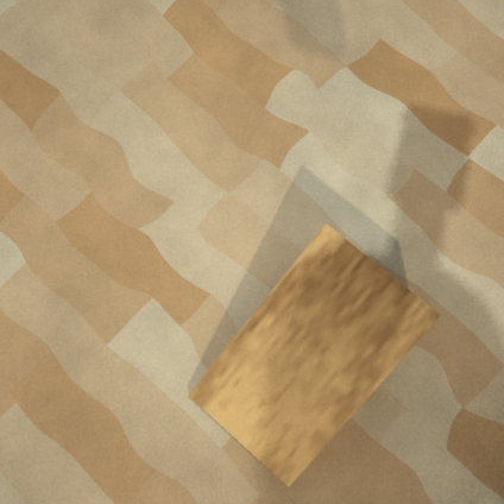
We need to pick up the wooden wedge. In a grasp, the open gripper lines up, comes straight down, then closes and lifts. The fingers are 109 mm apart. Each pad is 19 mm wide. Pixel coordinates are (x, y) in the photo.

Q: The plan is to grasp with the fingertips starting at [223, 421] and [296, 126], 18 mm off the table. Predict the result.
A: It slips out of the fingers as they lift.
